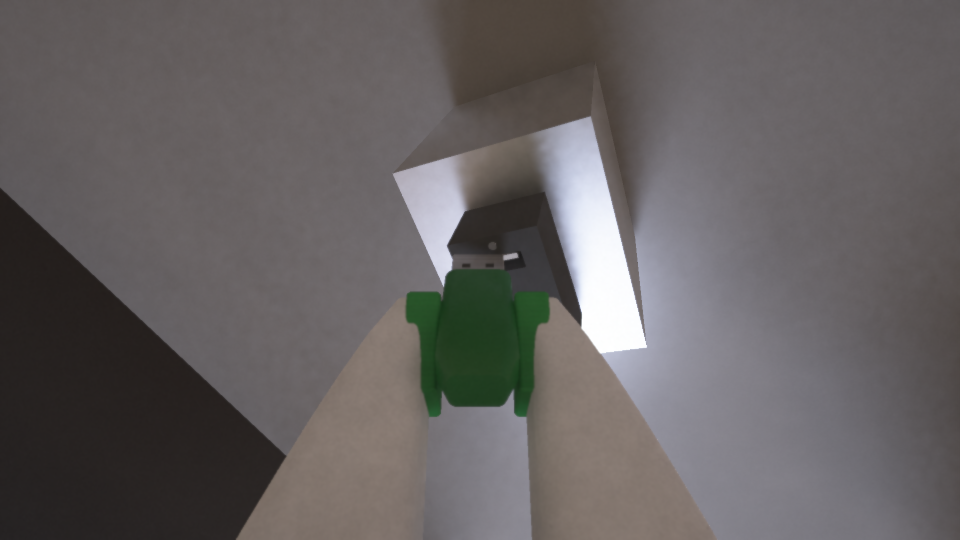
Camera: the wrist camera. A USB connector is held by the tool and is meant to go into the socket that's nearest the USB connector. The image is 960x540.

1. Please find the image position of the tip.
(478, 262)
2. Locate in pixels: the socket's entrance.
(499, 263)
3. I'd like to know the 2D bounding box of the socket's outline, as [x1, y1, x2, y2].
[473, 250, 526, 276]
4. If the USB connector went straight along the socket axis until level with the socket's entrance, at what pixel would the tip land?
(480, 255)
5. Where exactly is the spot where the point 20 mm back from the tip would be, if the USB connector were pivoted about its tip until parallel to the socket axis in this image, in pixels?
(458, 313)
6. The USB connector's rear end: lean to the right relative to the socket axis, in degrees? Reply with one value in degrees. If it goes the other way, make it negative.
+10
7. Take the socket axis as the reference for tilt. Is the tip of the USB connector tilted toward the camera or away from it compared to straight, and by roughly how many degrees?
Away from the camera, 8°
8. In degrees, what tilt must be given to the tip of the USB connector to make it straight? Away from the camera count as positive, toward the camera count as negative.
-8°
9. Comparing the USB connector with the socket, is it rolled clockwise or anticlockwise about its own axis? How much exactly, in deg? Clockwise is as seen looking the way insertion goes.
clockwise, 19°
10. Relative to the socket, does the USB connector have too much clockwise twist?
Yes.
